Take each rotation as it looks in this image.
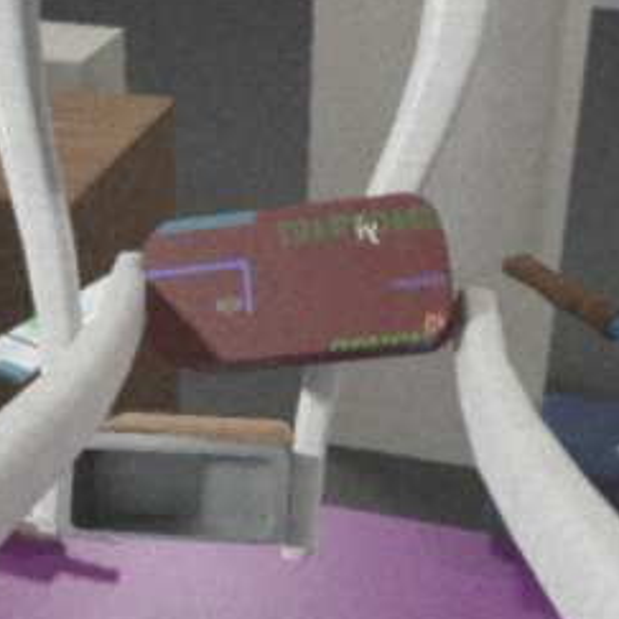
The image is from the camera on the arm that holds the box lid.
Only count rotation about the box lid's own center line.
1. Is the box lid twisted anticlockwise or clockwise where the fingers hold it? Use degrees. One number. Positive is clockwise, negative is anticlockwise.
-11
